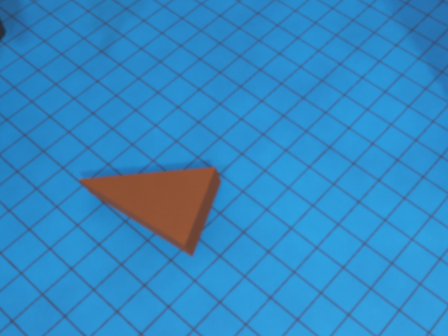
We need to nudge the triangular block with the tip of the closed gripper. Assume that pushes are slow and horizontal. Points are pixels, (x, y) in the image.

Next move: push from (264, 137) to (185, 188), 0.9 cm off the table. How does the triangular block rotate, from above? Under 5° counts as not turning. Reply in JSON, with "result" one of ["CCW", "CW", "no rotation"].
{"result": "CW"}
